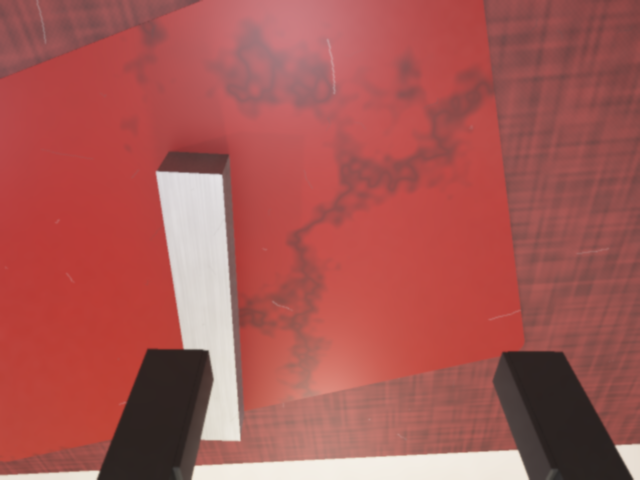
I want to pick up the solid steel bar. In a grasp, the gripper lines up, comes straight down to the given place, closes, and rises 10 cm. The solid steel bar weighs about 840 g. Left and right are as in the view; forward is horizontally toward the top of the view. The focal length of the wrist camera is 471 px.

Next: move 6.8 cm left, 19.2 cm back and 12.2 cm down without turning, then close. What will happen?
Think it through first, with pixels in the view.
Open fingertips: (180, 414) and (274, 415)
Their height above the table: 0.8 cm
Way in: clear.
The fingers overlap it by 1.2 cm from their tips.
Width at the pads: 2.7 cm
Once gripped, the pads press on it head-on.
Weight: about 840 g
Center of mass: (211, 322), 8.7 cm horizontally from the middle of where it's gripped
That's more twist than the pads can resist.
Answer: It swings in the fingers, since they grip too far from its center of mass.

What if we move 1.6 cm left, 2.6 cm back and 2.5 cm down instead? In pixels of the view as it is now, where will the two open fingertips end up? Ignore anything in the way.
(185, 358) and (397, 359)

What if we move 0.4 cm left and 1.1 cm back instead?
(199, 396) and (468, 397)

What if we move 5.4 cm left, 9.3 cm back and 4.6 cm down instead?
(129, 427) and (281, 428)
